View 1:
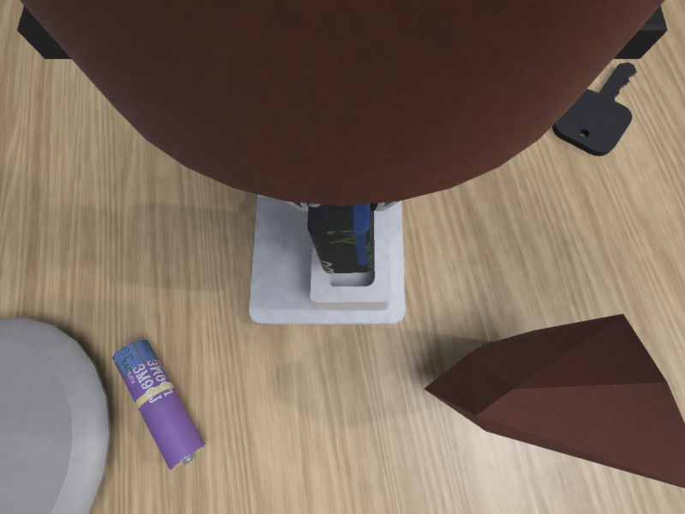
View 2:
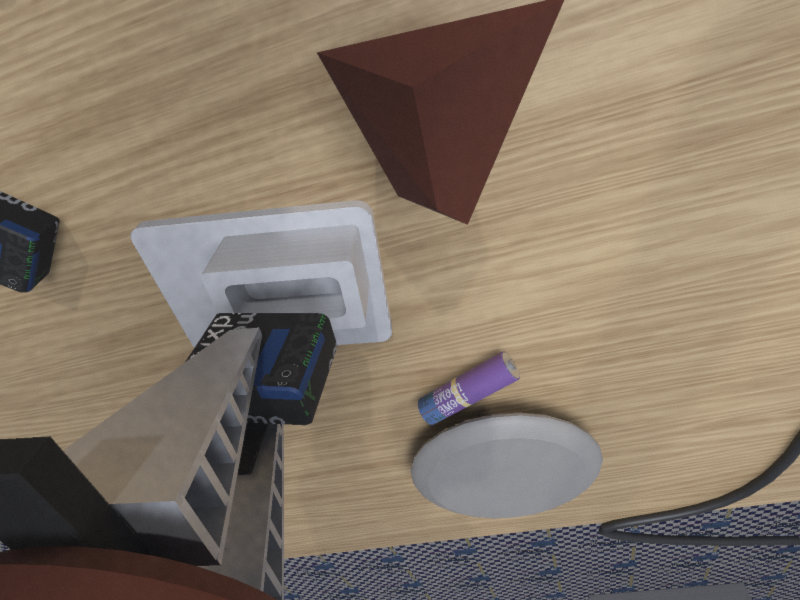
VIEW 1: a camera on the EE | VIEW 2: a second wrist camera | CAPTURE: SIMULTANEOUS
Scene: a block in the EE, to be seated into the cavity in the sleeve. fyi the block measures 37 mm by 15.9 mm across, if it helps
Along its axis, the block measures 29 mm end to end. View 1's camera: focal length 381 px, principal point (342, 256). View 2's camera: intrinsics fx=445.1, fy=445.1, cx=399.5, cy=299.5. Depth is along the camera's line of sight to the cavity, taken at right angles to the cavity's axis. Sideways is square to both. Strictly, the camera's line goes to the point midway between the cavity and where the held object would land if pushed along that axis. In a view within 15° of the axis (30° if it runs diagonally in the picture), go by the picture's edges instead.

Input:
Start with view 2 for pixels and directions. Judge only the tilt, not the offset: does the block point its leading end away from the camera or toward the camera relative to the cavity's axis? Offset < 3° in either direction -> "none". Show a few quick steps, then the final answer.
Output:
If it were straight, the block would be seen about 46° from end-on
It's seen about 50° from end-on
Its rear end leans 50 - 46 = 4° away from the camera, so its leading end points toward the camera
So: Toward
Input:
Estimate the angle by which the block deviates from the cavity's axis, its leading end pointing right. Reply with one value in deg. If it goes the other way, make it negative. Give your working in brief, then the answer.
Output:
Leading end at (277, 330)
10 mm back along its center line: (265, 354)
If it were straight, that would be at (269, 354)
The difference has a component of 3.8 px left
At about 3.5 px/mm, that's 3.8 / 3.5 = 1.1 mm
Its rear end leans asin(1.1 / 10) = 6° that way, so its leading end points right
So: 6
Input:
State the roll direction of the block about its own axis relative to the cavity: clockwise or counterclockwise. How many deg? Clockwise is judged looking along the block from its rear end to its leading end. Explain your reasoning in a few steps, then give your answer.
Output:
Across its leading end, its midline runs from (225, 330) to (331, 331)
Matched to the cavity, that would run from (225, 329) to (332, 331)
So it's rolled about 1° counterclockwise
So: Counterclockwise, 1°
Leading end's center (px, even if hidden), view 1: (347, 222)
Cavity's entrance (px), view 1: (350, 235)
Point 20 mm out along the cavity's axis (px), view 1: (346, 215)
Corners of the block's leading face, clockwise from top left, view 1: (327, 178), (368, 176), (370, 271), (324, 272)
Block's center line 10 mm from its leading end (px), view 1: (345, 207)
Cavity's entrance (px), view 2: (286, 301)
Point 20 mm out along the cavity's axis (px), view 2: (272, 344)
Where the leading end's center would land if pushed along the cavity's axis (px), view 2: (286, 301)
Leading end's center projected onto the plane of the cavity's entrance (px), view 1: (350, 235)
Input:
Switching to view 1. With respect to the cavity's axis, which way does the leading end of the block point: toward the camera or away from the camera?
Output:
Toward
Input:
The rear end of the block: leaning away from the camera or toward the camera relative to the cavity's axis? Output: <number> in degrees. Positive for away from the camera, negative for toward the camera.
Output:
7
